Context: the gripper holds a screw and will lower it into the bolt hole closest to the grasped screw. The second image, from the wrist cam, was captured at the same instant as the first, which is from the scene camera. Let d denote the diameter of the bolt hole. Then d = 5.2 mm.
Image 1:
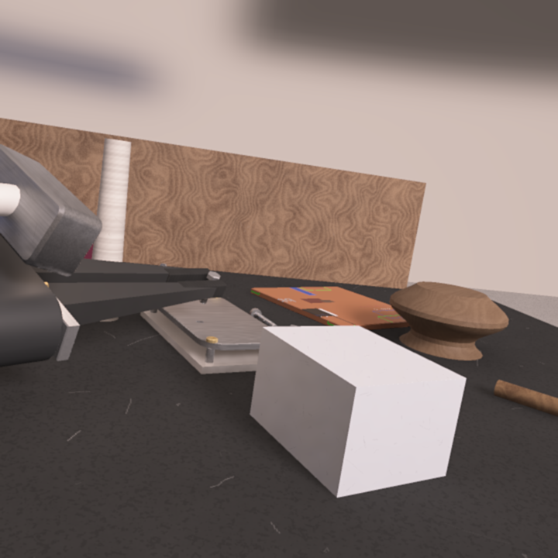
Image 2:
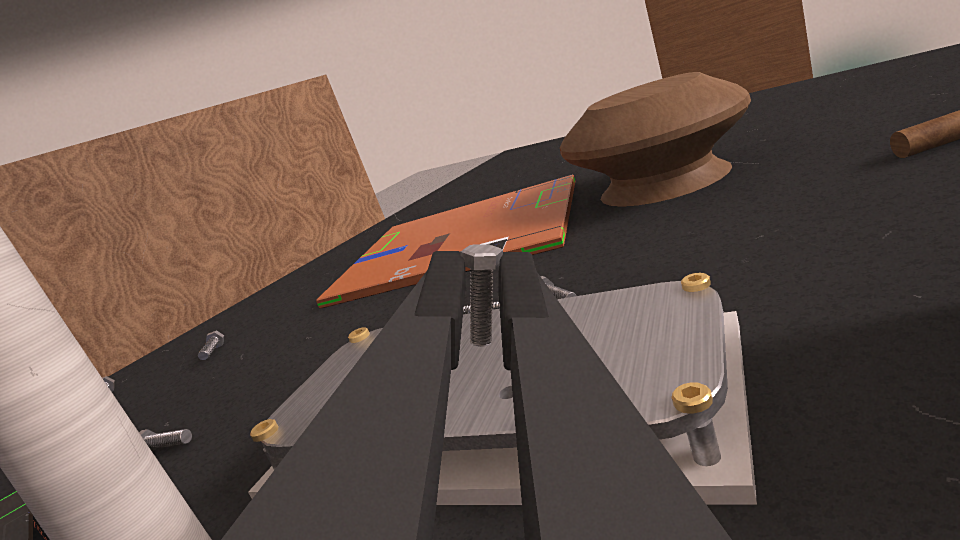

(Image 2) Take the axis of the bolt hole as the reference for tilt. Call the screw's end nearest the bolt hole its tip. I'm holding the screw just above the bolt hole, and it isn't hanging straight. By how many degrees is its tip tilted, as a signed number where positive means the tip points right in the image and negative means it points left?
-20°

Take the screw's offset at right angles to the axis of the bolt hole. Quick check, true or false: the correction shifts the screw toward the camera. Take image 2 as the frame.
True

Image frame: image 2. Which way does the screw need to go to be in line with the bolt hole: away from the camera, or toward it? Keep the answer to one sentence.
It needs to go toward the camera.

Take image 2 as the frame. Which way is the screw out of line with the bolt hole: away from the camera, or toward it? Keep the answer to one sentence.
It is out of line away from the camera.

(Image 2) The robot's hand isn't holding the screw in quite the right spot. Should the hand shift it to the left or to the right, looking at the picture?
It should shift it to the right.

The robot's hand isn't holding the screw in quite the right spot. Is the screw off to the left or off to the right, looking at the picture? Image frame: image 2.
It's off to the left.
